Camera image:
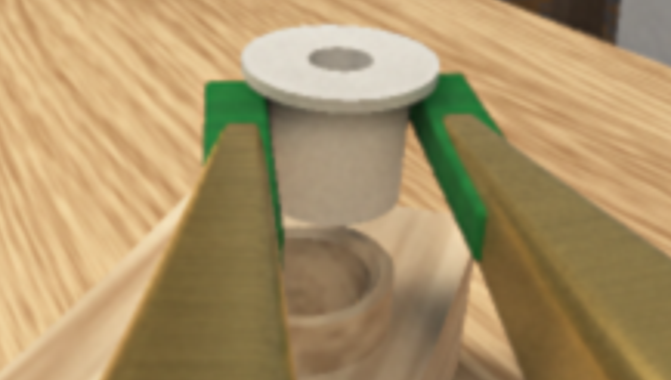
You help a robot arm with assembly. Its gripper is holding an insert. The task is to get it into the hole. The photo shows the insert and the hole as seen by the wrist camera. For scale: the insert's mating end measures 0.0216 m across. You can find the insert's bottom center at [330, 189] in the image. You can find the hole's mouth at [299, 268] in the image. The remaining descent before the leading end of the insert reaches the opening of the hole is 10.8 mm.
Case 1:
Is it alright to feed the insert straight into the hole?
Not yet. Shift the insert 4.1 mm left and 7.0 mm towards the camera. Then slide it straight in.
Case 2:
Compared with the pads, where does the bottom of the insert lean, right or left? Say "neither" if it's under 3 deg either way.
neither
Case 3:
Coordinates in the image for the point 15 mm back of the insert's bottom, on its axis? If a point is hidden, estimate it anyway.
[337, 105]
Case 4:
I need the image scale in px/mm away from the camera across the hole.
3.7
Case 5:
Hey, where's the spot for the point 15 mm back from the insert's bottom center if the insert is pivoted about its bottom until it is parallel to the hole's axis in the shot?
[334, 106]
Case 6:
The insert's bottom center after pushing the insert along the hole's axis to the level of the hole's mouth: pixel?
[327, 244]
